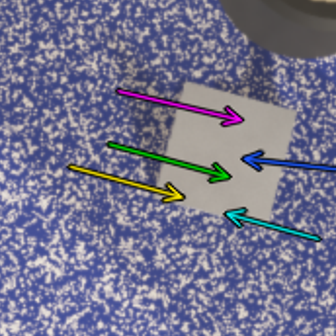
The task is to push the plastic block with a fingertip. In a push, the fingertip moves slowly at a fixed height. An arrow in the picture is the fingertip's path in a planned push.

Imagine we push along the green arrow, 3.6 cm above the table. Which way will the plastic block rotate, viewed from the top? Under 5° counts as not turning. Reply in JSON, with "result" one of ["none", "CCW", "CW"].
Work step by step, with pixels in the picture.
The push goes from [109, 144] to [227, 176].
In the picture, it goes mostly right.
The center of mass is at [221, 156].
The push's line passes below the center of mass.
Pushing right, below the center of mass, turns it counterclockwise.
Answer: {"result": "CCW"}
